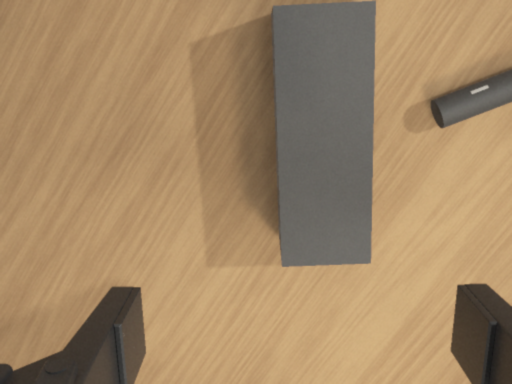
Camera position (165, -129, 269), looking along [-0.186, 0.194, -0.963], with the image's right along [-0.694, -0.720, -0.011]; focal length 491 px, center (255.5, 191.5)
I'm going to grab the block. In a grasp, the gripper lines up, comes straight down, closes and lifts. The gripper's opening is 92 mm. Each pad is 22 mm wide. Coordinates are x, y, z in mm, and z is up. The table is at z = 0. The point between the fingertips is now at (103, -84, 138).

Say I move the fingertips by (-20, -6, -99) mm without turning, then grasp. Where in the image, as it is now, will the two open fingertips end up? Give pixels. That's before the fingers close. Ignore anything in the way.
(227, 236) and (412, 234)

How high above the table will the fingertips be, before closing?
39 mm

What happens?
It's held firmly, and lifts cleanly.

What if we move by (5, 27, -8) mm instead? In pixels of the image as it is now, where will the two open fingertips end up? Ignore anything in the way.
(82, 349) and (366, 347)
